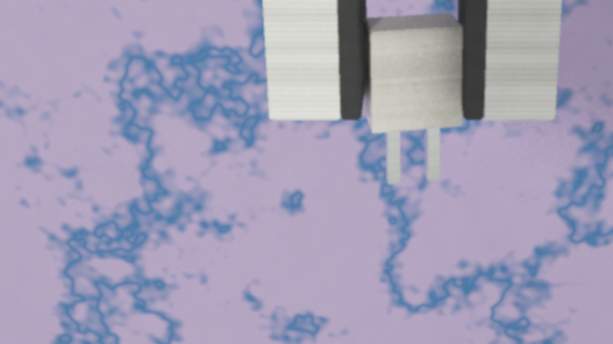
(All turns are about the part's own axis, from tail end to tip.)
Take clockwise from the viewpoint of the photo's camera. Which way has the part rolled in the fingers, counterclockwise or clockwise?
counterclockwise
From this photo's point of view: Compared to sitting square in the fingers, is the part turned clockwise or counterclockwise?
counterclockwise
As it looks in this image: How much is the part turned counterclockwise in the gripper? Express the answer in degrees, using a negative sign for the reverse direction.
11
